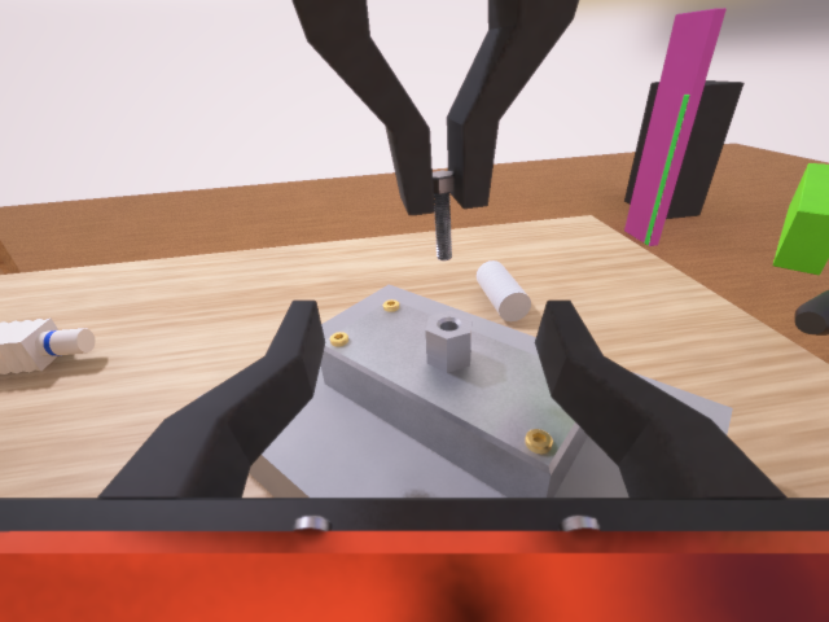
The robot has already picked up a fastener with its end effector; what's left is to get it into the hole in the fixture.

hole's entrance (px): (449, 323)
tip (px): (444, 257)
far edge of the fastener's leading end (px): (444, 254)
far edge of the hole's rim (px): (449, 318)
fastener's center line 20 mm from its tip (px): (440, 176)
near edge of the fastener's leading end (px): (444, 261)
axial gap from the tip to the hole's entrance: 22 mm
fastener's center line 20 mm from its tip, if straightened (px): (443, 176)
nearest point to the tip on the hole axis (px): (448, 252)
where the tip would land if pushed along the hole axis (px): (445, 330)
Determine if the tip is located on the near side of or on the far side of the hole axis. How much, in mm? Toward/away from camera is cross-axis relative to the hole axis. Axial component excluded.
near side, 3 mm
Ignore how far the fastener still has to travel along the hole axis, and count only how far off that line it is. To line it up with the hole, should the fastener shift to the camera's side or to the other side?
the other side
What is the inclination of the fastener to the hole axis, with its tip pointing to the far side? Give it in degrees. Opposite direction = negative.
-0.2
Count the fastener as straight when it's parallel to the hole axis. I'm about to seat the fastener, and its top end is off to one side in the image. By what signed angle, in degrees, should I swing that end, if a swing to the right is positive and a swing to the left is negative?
1.9°
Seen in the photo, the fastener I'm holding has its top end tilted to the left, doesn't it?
Yes
